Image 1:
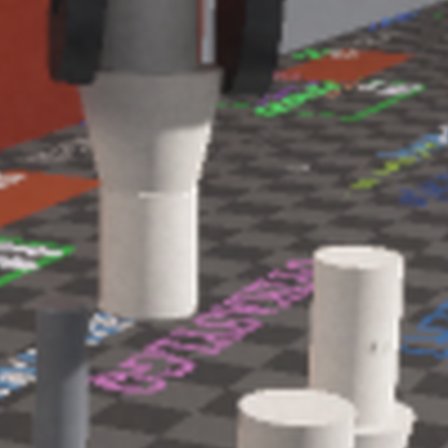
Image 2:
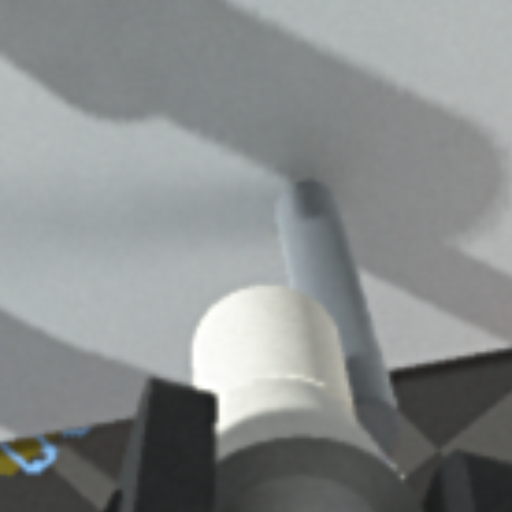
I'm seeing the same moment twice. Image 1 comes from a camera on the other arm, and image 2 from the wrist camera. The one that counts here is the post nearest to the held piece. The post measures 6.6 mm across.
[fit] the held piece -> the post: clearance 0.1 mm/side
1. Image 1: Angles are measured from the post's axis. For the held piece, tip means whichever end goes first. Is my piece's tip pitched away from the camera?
No.
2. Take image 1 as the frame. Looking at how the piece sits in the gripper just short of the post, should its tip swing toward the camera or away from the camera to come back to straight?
Its tip should swing 3° away from the camera.
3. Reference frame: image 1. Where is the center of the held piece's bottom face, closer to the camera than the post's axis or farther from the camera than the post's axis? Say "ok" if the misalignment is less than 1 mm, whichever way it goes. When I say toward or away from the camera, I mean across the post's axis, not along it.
Closer
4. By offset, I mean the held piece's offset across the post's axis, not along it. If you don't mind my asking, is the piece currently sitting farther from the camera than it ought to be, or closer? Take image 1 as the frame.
closer
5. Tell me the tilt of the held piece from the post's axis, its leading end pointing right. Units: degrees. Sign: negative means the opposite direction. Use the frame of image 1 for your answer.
1
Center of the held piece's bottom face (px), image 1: (147, 310)
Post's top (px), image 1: (62, 302)
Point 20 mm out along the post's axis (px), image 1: (64, 144)
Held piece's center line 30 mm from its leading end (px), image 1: (149, 65)
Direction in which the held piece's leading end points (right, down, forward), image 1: [0.02, 0.97, 0.23]
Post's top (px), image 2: (363, 435)
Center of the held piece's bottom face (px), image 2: (266, 350)
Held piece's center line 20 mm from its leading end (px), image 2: (285, 479)
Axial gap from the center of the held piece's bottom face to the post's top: 0 mm
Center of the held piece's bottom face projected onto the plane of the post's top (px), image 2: (266, 348)
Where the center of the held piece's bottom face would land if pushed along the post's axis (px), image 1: (147, 313)
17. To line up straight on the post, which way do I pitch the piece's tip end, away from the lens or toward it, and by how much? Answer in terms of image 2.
Away from the lens, 3°
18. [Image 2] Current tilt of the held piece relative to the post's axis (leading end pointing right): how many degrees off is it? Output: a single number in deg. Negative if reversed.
1
